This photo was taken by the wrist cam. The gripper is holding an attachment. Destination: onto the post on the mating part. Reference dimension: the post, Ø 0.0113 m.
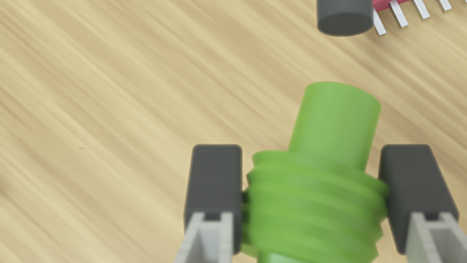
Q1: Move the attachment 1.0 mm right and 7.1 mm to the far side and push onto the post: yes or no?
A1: No. That move goes the wrong way. Tilt the attachment's rear end 16° right and 3° to the far side, pivoting on its leading end. Shift the attachment 1.0 mm right and 7.1 mm to the near side. Then slide it straight on.

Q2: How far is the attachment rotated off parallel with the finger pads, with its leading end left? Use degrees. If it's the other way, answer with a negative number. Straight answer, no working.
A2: -17
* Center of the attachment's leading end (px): [343, 98]
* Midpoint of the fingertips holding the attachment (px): [310, 164]
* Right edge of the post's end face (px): [373, 23]
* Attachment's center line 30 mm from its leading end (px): [304, 238]
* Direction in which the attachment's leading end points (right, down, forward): [0.29, -0.92, 0.26]
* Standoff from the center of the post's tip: 12.9 mm
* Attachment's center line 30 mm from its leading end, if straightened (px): [349, 244]
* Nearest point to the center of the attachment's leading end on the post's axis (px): [347, 85]
